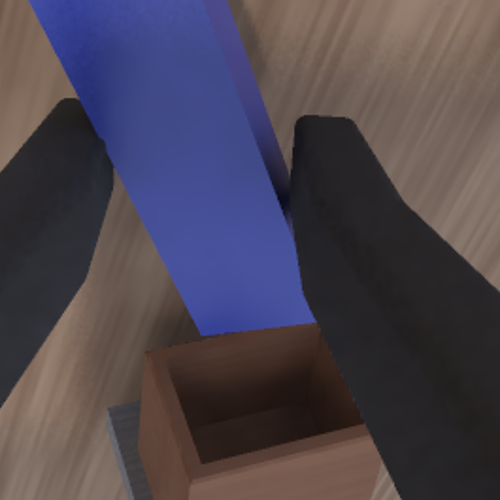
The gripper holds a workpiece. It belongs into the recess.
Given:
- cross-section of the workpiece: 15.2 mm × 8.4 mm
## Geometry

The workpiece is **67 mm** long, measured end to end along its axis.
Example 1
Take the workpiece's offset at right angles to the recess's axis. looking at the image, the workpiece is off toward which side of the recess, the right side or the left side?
the left side

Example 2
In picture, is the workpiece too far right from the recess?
No

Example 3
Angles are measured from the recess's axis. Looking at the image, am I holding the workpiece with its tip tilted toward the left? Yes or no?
No

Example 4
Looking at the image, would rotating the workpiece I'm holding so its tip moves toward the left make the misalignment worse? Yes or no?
No

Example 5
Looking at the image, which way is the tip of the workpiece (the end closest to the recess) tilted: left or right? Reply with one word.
right

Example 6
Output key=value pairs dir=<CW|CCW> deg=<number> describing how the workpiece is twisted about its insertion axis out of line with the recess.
dir=CW deg=21

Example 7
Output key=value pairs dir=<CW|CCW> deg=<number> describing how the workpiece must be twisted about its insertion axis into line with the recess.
dir=CCW deg=21

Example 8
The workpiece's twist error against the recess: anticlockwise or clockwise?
The twist error is clockwise.

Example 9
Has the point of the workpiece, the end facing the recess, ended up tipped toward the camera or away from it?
Away from it

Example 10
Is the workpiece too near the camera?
No

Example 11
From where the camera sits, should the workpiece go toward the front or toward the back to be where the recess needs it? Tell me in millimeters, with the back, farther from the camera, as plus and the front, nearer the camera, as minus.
-2.0 mm
